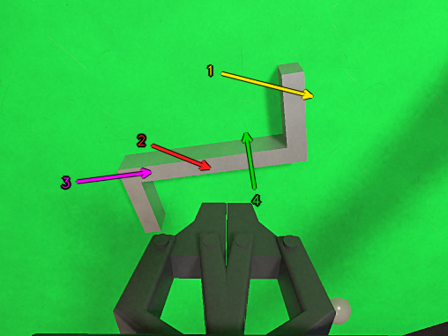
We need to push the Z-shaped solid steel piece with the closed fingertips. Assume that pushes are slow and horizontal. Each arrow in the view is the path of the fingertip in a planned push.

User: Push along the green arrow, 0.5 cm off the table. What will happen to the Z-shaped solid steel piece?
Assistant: It slides, and turns counterclockwise by about 15° (seen from above).
